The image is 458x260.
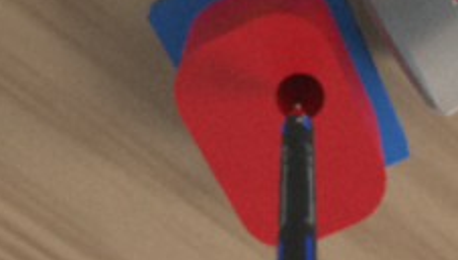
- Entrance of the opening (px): (300, 97)
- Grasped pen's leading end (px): (297, 106)
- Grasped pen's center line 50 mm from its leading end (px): (297, 218)
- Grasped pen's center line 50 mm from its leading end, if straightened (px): (298, 211)
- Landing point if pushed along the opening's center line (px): (297, 99)

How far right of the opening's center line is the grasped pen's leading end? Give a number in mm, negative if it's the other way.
-1

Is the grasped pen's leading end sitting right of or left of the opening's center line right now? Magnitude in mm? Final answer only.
Left, 1 mm

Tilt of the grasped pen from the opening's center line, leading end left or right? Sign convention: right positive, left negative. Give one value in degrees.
0

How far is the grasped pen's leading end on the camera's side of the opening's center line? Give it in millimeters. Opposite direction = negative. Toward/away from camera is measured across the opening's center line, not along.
0

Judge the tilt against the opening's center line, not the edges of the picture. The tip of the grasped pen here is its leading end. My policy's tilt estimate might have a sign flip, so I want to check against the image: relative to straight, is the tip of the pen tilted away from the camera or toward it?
The tip is tilted toward the camera.

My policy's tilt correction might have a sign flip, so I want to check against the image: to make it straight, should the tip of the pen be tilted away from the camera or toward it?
The tip should be tilted away from the camera.
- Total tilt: 2 deg
